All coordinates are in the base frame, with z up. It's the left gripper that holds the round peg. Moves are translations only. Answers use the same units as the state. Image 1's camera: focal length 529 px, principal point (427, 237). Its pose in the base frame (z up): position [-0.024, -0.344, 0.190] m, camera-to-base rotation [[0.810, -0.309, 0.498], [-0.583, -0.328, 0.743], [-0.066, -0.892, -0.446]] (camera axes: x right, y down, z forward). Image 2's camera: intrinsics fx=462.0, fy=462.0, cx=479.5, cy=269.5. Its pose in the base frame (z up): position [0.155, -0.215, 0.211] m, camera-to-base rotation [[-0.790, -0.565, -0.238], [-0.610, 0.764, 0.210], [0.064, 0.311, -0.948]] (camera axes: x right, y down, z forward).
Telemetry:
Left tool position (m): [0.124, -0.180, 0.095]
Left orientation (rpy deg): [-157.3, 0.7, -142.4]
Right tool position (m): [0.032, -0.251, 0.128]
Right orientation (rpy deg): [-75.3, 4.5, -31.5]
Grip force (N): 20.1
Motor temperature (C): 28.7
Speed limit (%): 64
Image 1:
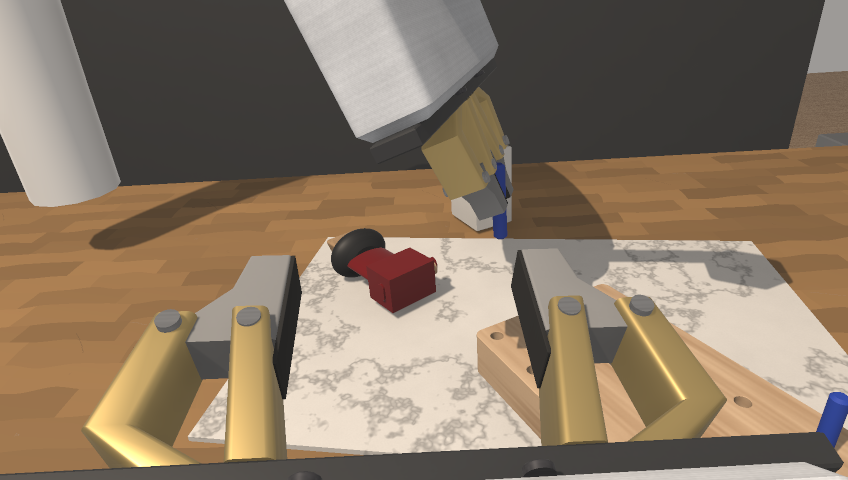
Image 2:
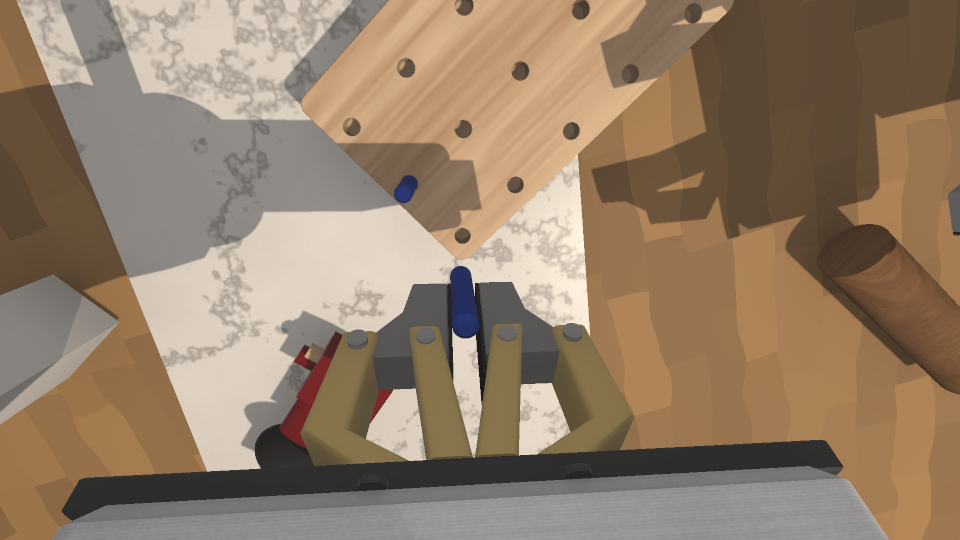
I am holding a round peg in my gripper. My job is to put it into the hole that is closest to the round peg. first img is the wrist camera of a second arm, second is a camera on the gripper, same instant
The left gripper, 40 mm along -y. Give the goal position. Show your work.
Now at [0.124, -0.180, 0.095]
Move by [0.000, -0.040, 0.000]
x: 0.124 + 0.000 = 0.124
y: -0.180 - 0.040 = -0.220
z: 0.095 + 0.000 = 0.095
Final answer: [0.124, -0.220, 0.095]
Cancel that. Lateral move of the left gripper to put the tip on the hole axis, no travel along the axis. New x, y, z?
[0.121, -0.180, 0.095]
